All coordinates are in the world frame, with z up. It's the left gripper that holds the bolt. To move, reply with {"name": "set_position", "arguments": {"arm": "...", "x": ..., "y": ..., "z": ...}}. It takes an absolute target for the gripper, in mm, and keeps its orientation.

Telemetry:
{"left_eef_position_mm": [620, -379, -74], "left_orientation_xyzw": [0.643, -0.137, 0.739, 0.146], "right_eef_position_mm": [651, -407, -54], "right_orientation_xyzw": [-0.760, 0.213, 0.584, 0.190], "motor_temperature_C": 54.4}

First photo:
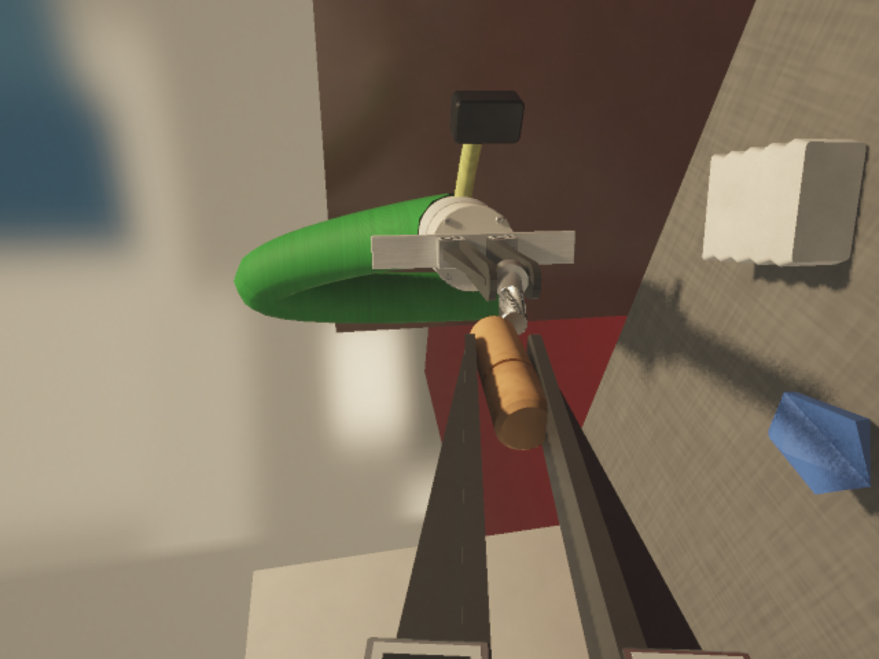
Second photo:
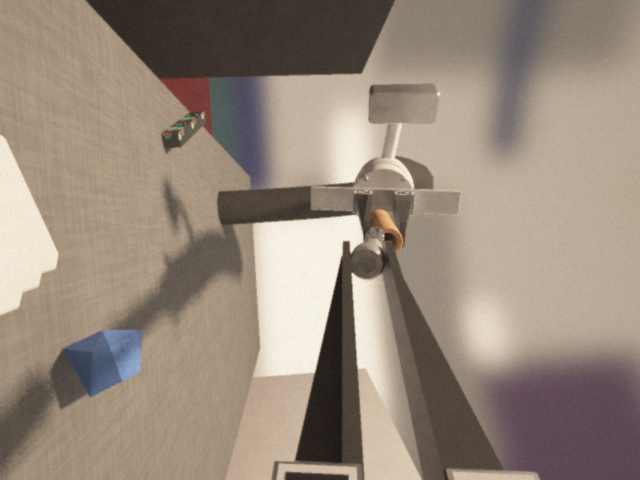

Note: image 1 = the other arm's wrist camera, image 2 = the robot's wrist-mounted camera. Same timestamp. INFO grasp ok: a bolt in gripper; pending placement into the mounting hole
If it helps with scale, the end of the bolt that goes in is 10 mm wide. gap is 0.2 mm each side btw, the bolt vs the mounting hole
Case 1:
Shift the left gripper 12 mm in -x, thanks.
{"name": "set_position", "arguments": {"arm": "left", "x": 608, "y": -379, "z": -74}}
